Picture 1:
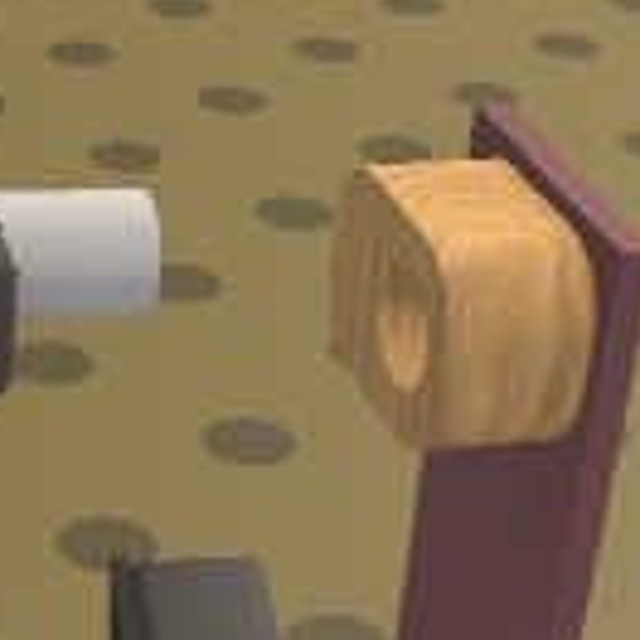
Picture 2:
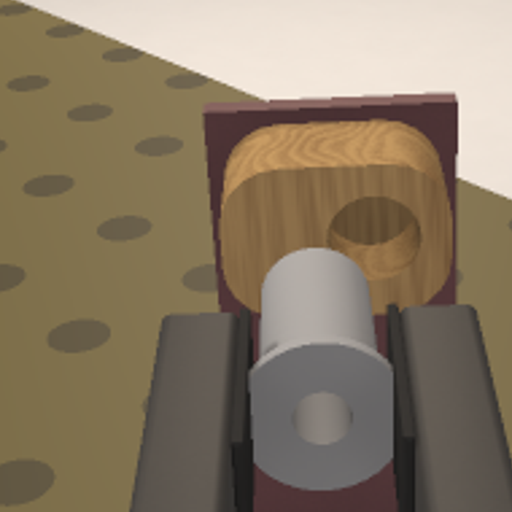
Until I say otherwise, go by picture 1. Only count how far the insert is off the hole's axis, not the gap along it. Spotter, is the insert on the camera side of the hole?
No
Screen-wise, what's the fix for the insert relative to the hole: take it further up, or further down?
Take it further down on the screen.
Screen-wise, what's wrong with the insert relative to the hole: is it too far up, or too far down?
It's too far up on the screen.
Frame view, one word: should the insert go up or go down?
down
